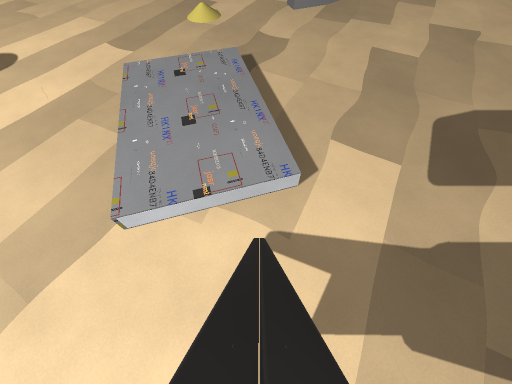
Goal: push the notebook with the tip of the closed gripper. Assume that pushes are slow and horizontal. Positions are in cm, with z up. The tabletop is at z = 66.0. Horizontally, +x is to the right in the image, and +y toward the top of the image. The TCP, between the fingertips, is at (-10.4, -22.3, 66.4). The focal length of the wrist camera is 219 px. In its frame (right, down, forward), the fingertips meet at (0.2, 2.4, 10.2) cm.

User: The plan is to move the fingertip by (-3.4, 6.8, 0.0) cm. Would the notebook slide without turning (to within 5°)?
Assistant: Yes

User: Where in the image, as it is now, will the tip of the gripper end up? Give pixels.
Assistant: (206, 139)

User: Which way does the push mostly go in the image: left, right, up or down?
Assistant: up

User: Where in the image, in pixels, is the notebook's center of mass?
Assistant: (195, 113)

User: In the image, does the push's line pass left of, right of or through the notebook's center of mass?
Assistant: Through it

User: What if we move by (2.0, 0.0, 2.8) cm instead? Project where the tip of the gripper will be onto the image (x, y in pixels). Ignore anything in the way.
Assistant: (314, 214)

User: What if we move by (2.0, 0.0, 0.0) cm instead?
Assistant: (301, 242)
